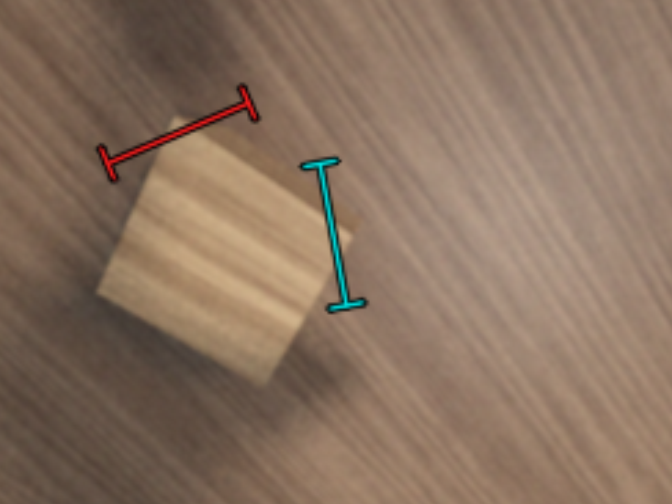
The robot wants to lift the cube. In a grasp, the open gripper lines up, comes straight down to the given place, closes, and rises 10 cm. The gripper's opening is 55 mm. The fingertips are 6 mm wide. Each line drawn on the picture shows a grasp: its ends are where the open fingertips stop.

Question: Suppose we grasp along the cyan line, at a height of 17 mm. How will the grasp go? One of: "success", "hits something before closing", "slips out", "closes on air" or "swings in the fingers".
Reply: slips out
